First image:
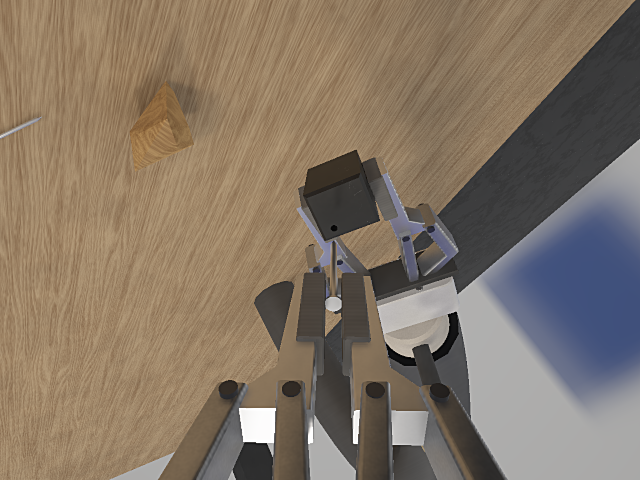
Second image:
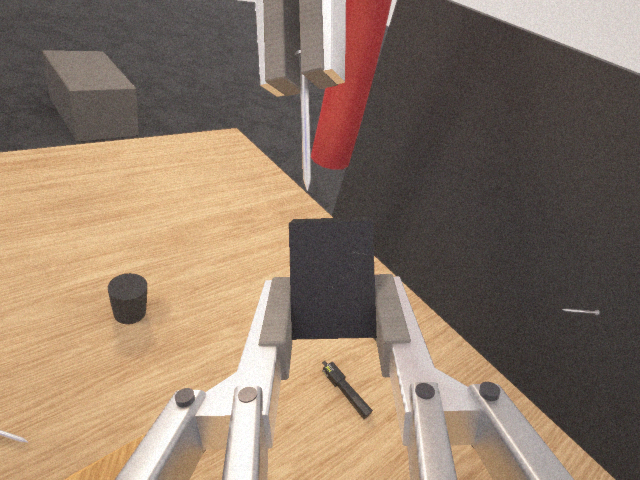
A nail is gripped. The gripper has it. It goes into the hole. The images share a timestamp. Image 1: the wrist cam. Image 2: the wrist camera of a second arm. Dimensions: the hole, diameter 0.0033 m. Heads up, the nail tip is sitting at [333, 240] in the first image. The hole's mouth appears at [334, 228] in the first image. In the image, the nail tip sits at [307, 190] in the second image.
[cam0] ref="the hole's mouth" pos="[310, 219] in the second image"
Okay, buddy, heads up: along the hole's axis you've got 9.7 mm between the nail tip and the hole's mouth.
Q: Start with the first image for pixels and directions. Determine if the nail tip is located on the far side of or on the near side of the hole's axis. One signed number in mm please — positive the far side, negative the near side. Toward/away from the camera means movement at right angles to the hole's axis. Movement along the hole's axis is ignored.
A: 1.4
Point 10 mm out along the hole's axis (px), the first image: [334, 238]
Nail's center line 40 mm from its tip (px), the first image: [333, 292]
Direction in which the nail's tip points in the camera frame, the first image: [0.03, -0.46, 0.89]
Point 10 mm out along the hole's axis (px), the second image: [309, 190]
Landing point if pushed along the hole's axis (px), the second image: [308, 219]
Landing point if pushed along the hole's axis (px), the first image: [333, 231]
